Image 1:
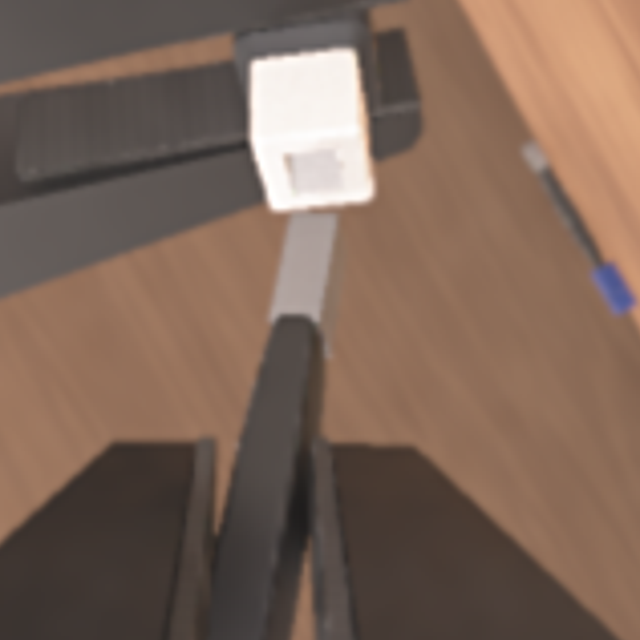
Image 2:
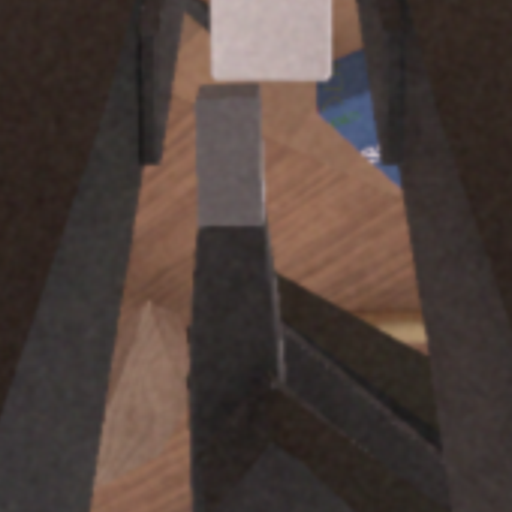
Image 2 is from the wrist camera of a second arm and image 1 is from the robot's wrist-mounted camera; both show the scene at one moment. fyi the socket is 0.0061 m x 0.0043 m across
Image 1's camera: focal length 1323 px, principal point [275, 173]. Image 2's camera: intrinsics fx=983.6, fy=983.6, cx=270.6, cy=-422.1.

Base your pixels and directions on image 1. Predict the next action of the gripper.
Swing the gripped insert's tail end 12 degrees to the right, pivoting on its tip. Roll it 2 degrees clockwise, as seen from its tail end. Shift the gripped insert 4 mm nearer to the camera. Then slide it straight in.

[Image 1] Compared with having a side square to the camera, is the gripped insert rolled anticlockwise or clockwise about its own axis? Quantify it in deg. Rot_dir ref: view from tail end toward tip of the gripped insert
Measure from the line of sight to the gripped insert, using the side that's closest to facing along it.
15 degrees anticlockwise

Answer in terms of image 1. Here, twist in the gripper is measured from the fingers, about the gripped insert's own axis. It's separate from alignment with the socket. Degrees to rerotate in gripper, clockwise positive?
+12°

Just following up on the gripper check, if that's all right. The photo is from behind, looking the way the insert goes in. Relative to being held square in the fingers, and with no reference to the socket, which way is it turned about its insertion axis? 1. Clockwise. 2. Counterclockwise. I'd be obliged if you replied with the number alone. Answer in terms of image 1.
2
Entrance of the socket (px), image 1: [315, 173]
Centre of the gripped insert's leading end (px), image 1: [320, 230]
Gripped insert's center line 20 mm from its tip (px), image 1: [279, 454]
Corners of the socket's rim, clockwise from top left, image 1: [283, 155], [336, 148], [345, 190], [294, 196]
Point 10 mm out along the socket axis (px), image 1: [321, 279]
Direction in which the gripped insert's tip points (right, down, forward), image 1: [0.17, -0.81, 0.57]
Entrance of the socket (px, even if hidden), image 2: [271, 55]
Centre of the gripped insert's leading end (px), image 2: [228, 90]
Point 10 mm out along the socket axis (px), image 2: [271, 162]
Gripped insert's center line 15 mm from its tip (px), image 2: [234, 273]
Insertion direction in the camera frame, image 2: [0.00, -1.00, -0.05]
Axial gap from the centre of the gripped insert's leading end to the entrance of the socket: 3 mm
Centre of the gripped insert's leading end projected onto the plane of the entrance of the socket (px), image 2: [228, 56]
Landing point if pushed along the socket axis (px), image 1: [318, 198]
